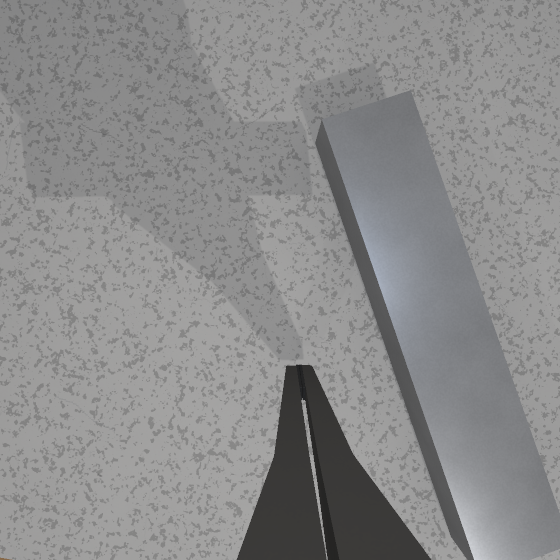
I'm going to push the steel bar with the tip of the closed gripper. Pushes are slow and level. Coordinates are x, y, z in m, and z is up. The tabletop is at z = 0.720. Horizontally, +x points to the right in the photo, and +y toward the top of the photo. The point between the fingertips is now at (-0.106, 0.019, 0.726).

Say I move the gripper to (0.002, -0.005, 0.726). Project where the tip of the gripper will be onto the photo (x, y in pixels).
(552, 426)

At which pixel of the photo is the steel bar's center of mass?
(432, 326)

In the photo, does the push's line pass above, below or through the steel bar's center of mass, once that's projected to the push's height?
Below it

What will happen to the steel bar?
It slides, and turns counterclockwise by about 30° (seen from above).

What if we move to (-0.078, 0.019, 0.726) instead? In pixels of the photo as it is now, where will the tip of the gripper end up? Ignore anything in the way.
(363, 369)
